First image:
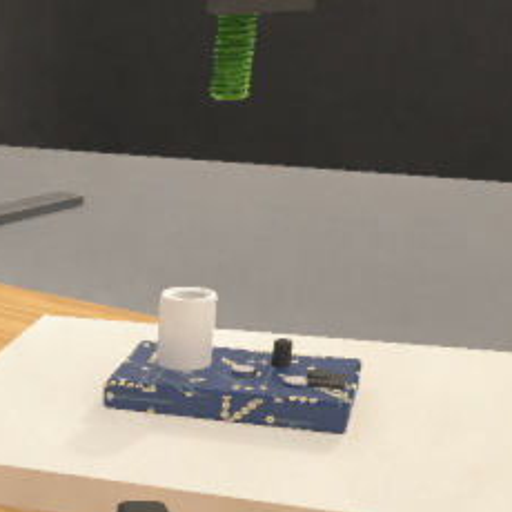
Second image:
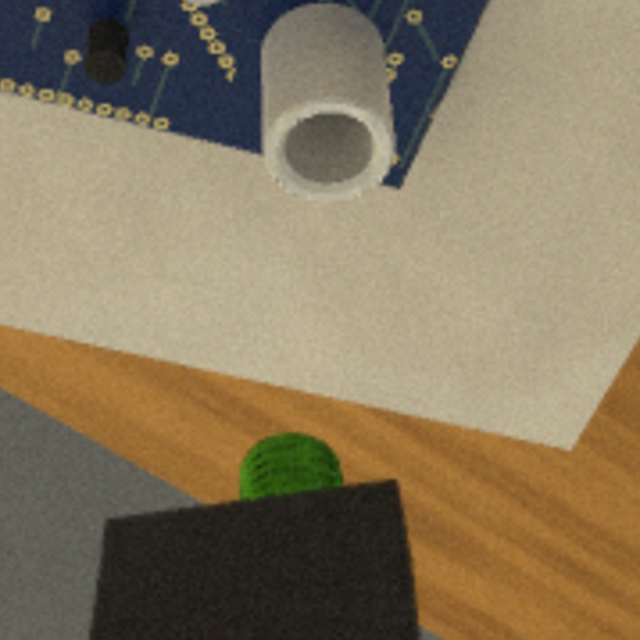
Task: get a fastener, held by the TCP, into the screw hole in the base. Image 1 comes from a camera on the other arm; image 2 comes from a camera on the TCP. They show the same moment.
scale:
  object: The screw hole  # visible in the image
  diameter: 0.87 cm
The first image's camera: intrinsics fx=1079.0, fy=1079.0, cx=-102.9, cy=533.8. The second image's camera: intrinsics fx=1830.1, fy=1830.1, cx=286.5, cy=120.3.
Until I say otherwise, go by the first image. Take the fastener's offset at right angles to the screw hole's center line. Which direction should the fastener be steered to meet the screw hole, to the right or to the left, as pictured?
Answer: It should be steered to the left.
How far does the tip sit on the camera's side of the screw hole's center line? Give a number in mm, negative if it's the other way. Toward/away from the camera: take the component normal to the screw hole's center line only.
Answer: 1.9
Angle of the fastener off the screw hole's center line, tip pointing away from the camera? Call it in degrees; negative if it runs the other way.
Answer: 7
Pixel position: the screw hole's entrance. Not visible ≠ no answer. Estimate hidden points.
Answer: (188,293)
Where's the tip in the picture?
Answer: (228,95)
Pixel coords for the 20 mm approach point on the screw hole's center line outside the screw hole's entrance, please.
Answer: (195,205)
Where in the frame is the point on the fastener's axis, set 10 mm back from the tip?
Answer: (235,44)
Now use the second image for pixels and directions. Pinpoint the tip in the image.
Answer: (290,470)
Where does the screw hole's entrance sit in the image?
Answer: (329,152)
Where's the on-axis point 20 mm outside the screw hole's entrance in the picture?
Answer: (339,292)
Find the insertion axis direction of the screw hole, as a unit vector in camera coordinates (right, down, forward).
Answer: [-0.02, -0.60, 0.80]
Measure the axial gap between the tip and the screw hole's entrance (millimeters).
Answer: 43.0
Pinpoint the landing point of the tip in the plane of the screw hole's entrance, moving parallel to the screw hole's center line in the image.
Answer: (279,131)
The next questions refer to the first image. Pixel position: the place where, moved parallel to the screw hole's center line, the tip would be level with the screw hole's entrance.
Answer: (211,295)
